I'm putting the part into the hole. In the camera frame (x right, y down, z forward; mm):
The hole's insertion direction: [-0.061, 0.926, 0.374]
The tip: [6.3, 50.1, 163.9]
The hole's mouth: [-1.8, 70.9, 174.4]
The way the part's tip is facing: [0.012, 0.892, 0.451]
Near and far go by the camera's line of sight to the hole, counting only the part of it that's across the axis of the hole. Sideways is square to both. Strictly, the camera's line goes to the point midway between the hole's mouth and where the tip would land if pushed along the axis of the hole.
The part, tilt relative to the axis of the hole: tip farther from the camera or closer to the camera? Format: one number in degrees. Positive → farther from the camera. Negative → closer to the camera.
5.1

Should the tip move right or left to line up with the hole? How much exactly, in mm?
6.8 mm left

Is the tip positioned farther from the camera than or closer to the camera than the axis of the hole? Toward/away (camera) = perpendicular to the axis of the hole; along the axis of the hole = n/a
Closer

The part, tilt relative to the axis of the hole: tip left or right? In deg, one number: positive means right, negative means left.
3.8
